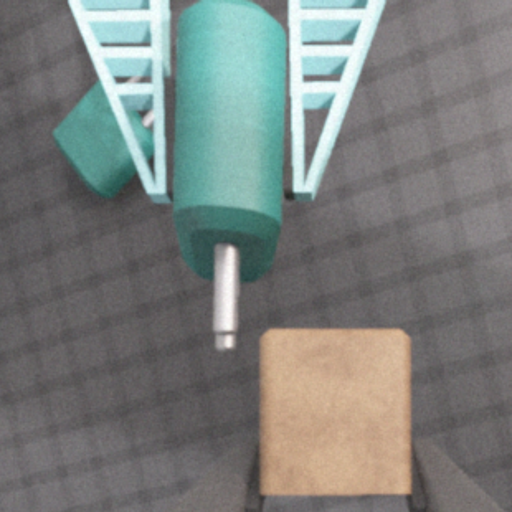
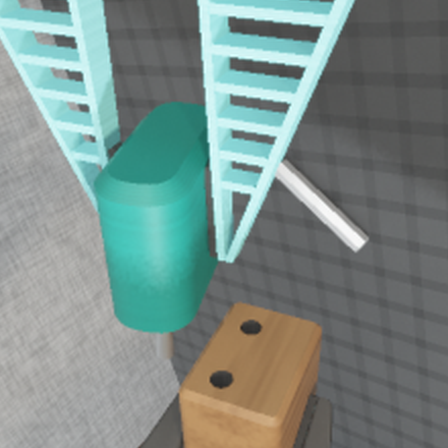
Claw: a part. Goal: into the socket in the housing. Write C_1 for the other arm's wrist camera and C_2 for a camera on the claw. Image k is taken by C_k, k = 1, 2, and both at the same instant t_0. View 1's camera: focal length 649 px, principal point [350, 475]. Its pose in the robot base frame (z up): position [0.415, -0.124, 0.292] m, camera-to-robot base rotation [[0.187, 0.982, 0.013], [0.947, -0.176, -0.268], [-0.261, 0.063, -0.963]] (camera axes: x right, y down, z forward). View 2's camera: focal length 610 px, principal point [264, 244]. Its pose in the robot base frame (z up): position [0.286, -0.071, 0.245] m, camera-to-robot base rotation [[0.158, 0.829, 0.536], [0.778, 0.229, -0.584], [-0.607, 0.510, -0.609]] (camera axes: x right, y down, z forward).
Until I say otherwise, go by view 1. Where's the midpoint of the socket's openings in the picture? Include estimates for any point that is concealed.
[313, 346]
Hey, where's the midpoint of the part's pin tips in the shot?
[225, 343]
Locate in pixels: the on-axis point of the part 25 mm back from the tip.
[228, 215]
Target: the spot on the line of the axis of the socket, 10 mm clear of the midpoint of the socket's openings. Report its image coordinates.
[313, 295]
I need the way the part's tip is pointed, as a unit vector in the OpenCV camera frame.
[-0.03, 1.00, 0.03]
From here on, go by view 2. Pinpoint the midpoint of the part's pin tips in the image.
[177, 327]
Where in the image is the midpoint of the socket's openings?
[237, 352]
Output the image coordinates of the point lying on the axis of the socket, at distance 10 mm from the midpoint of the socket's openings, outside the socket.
[236, 323]
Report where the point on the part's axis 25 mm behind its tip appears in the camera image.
[172, 253]
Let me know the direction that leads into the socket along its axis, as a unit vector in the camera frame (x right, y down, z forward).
[-0.01, 0.80, 0.60]
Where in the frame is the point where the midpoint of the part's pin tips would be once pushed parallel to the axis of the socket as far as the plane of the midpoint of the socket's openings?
[177, 330]
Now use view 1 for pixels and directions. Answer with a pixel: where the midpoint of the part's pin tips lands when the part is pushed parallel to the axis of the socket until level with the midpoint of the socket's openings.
[225, 347]
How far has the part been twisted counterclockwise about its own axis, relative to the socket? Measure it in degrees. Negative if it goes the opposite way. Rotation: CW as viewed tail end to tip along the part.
+9.3
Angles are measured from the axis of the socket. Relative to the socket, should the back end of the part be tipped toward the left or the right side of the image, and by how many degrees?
Toward the left side, 1.8 degrees
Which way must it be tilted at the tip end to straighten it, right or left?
right
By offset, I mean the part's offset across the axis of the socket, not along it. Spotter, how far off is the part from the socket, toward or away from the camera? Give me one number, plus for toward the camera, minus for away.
-3.2 mm
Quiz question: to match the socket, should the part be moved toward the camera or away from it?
Toward it
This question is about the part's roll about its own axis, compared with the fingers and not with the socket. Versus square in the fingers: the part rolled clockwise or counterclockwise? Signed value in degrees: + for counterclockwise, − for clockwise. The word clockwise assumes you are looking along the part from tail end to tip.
+9.3
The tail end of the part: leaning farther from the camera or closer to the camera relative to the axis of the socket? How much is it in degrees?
1.2 degrees closer
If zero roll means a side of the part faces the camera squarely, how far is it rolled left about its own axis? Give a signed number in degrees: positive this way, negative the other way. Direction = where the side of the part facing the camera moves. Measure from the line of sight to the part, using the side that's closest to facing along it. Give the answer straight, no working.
+0.6
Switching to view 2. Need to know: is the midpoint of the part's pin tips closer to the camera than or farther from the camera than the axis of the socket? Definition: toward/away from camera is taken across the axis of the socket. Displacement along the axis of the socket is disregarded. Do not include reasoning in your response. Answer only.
farther
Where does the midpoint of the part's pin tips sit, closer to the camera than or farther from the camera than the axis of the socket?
farther
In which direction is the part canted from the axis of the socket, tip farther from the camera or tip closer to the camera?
farther
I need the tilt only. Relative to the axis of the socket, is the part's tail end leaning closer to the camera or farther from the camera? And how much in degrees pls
1.8 degrees closer
